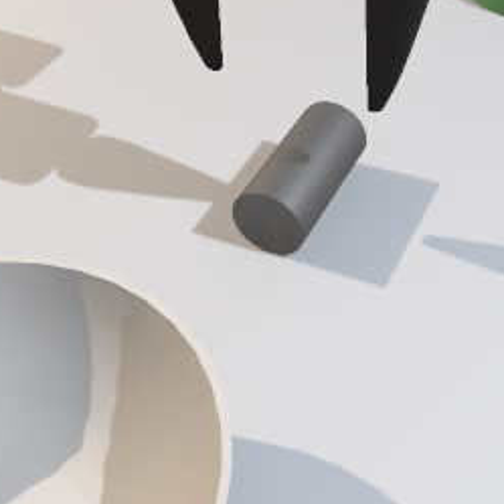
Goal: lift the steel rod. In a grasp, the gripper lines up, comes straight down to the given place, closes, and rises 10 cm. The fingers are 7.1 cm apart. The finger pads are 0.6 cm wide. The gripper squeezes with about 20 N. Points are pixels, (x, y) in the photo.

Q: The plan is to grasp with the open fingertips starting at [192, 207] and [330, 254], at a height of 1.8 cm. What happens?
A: A finger catches its edge, and pushes it aside.
